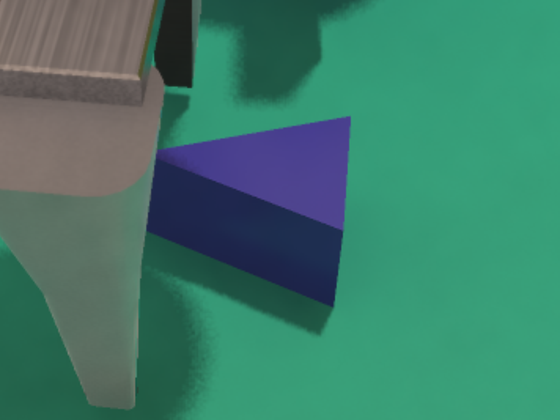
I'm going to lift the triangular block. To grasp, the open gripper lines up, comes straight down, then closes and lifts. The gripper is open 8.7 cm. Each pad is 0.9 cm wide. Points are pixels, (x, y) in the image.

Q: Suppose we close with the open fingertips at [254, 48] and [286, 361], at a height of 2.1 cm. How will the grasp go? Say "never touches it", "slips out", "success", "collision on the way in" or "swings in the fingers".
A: success
